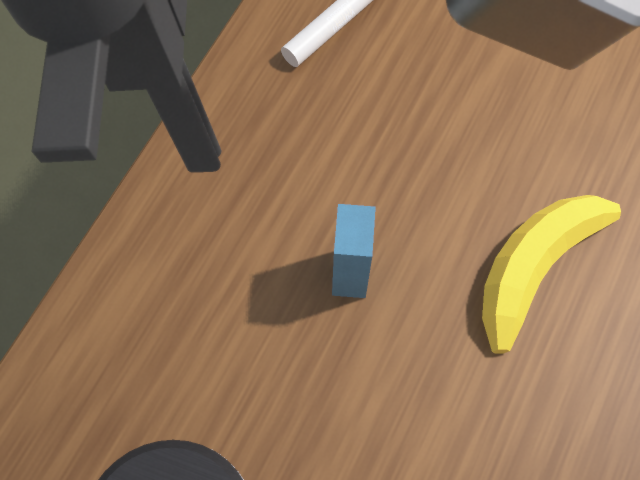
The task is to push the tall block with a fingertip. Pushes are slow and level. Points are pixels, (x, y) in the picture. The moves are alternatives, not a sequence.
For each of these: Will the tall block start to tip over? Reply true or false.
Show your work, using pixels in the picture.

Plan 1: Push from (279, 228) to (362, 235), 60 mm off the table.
Center of mass: (352, 253)
The push is 60 mm up, and the edge of the base is 10 mm past the center of mass.
Tipping takes table friction over about 0.2, and most tables have more.
Answer: true

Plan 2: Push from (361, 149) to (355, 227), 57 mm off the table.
Center of mass: (352, 253)
The push is 57 mm up, and the edge of the base is 14 mm past the center of mass.
Tipping takes table friction over about 0.2, and most tables have more.
Answer: true
